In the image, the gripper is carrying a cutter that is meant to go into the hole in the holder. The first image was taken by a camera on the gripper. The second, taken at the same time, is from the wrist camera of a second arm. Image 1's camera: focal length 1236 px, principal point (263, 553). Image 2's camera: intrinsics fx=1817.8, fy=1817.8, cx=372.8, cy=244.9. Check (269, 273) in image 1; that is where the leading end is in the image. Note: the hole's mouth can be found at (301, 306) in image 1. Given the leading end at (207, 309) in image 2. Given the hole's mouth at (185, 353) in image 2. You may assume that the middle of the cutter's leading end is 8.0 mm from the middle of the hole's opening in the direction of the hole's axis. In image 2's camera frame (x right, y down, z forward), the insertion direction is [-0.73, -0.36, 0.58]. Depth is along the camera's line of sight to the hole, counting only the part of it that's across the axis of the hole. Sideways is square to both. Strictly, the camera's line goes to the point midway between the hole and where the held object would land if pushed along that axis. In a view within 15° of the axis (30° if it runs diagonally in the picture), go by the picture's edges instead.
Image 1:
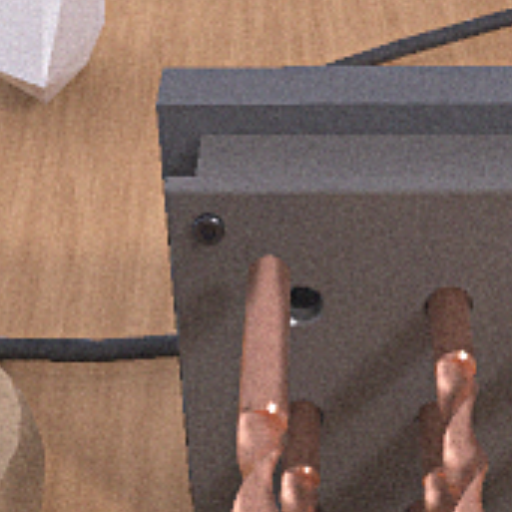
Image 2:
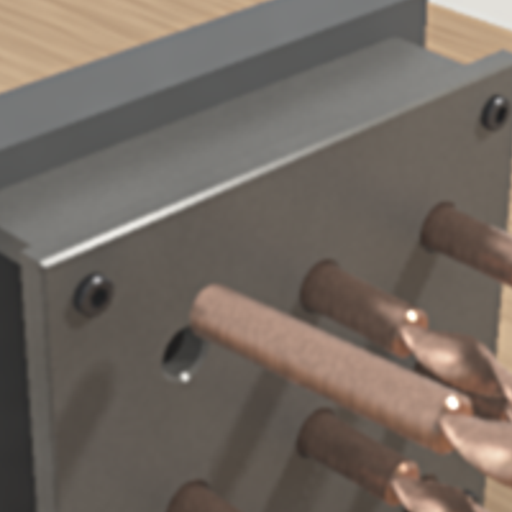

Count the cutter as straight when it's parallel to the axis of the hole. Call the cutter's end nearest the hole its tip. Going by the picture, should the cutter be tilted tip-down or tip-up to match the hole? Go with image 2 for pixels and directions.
tip-up
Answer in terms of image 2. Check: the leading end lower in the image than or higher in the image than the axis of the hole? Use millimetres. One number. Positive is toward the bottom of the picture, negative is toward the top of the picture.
-5
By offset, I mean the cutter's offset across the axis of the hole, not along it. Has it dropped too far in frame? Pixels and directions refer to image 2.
No
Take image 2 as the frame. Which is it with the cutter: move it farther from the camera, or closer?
Move it farther from the camera, 10 mm.
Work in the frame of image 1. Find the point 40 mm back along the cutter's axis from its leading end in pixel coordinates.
(260, 471)
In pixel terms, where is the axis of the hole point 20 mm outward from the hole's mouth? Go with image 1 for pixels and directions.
(299, 398)
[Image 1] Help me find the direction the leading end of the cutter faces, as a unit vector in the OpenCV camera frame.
[0.03, -0.69, 0.73]
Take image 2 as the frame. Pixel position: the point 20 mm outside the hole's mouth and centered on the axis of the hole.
(320, 433)
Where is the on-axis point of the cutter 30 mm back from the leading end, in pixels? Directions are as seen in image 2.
(437, 418)
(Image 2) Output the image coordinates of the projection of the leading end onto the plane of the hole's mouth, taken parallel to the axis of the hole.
(154, 279)
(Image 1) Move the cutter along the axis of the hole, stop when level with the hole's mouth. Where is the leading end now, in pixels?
(270, 238)
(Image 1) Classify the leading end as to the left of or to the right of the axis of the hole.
left
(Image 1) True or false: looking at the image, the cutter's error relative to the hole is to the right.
False
